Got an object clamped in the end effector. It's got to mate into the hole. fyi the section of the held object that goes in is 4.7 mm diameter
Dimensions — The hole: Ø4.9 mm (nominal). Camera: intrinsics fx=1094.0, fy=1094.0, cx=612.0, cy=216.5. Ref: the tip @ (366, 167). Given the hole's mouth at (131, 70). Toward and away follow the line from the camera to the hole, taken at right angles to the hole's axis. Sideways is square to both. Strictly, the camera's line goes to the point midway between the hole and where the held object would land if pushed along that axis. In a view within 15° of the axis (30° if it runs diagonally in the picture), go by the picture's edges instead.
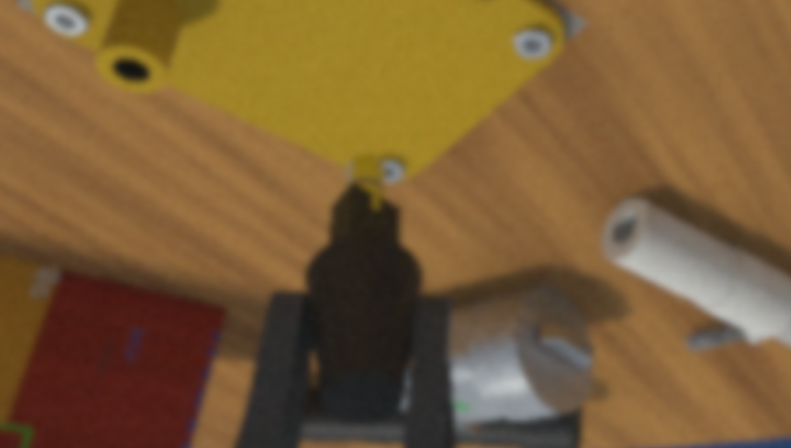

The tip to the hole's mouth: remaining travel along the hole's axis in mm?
15 mm

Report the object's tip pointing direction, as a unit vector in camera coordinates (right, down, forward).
[-0.16, -0.62, 0.77]

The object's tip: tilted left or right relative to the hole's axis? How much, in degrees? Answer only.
Left, 1°

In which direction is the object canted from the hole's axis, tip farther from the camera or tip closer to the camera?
Farther

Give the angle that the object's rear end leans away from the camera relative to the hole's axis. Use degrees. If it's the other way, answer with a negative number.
-17

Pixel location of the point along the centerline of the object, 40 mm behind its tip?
(362, 398)

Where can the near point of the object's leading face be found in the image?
(371, 152)

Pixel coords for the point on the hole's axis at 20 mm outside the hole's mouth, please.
(94, 187)

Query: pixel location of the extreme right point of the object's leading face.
(384, 171)

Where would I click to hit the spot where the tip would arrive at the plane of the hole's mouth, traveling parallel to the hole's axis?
(378, 82)

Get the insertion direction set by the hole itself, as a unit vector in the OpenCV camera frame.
[-0.03, -0.81, 0.59]

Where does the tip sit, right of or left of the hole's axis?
Right

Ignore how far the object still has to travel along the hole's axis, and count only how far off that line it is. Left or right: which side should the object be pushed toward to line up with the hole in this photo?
left

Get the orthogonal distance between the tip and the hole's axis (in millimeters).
33 mm
